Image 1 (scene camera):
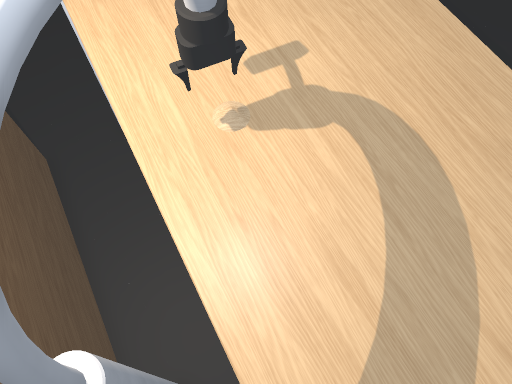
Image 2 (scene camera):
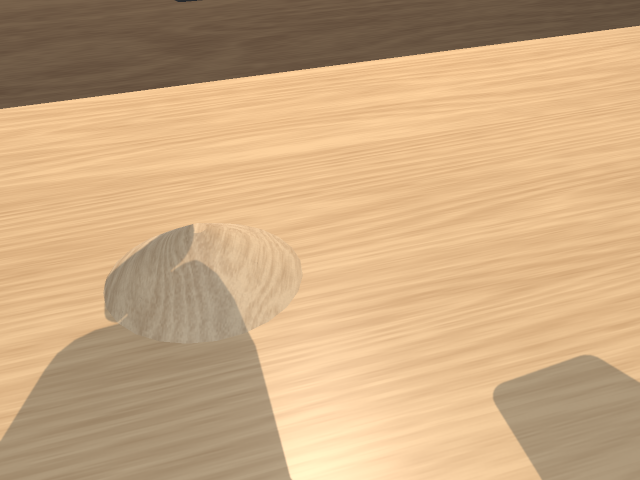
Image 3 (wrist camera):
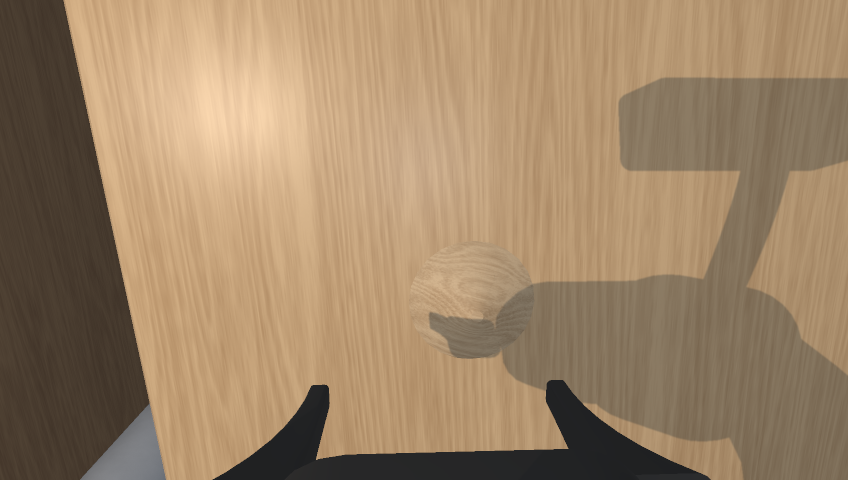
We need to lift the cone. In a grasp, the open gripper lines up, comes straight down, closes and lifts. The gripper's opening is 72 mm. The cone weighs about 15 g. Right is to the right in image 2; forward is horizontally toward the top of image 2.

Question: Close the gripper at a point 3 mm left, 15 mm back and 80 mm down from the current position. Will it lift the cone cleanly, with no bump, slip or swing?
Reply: No.
